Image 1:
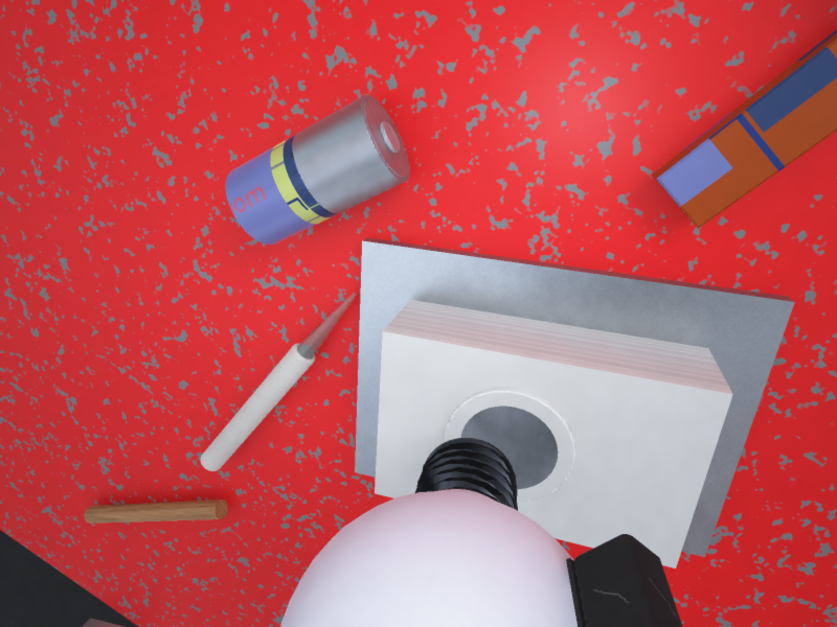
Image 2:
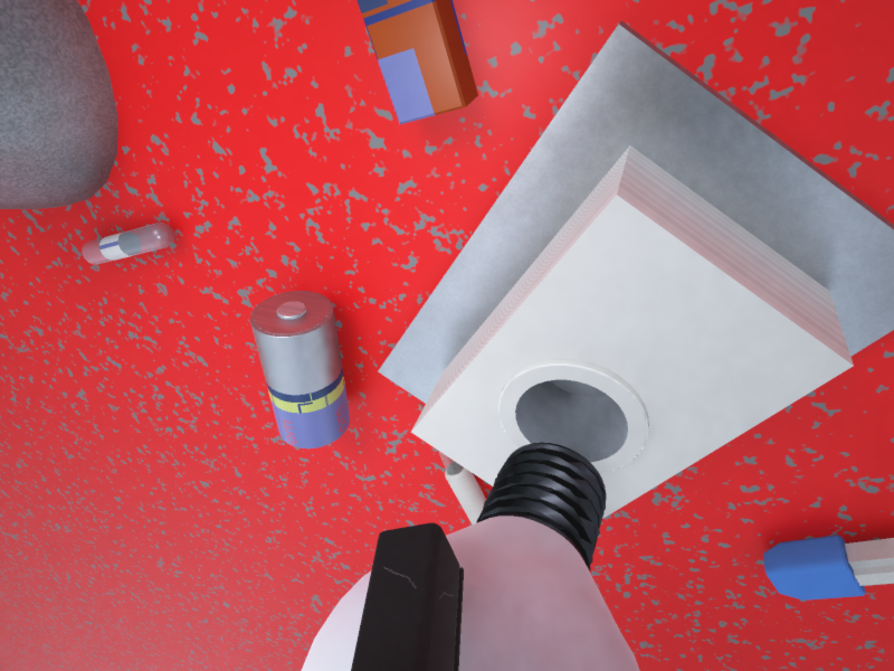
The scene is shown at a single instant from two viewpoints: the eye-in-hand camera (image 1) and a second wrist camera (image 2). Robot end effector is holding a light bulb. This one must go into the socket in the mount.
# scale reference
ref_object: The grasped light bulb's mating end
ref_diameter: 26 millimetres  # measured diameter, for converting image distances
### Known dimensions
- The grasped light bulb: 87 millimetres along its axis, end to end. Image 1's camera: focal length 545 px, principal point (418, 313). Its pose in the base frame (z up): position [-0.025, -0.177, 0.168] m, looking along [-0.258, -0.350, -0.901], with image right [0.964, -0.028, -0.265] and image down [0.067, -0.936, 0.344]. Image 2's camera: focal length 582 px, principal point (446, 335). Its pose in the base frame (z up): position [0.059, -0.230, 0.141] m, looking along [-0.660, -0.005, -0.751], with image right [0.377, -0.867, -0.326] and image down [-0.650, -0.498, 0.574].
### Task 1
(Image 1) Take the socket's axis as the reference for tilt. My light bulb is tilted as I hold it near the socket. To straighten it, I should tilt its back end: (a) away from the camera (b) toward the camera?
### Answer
a
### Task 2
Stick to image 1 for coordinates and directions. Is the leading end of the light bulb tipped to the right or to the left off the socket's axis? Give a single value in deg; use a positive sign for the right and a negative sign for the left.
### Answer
-5
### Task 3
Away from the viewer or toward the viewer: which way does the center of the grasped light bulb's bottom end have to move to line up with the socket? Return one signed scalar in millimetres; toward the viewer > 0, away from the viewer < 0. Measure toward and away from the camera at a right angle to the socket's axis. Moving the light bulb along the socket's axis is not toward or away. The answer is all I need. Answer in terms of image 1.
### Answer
4.7
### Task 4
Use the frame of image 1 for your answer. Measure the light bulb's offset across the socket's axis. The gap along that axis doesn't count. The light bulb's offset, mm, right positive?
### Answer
-8.4 mm
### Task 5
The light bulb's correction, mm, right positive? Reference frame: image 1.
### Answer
8.4 mm
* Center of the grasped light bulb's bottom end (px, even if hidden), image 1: (468, 478)
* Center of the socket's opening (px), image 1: (507, 448)
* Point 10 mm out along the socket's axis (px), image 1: (503, 470)
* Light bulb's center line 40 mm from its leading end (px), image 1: (454, 585)
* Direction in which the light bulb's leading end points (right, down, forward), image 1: [0.16, -0.25, 0.96]
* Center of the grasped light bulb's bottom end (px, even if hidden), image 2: (553, 483)
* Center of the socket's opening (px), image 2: (569, 423)
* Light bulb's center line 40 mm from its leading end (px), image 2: (504, 623)
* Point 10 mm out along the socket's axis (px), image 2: (562, 452)
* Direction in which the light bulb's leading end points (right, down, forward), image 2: [0.37, -0.44, 0.82]
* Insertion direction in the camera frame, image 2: [0.33, -0.57, 0.75]
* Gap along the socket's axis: 11.7 mm
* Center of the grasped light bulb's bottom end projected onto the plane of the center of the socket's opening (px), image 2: (561, 448)
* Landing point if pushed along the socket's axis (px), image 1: (475, 453)
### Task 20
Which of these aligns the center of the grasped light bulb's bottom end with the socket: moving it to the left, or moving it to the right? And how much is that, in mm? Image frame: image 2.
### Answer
Right, 0.4 mm
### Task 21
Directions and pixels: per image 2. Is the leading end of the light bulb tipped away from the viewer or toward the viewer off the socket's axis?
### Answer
Away
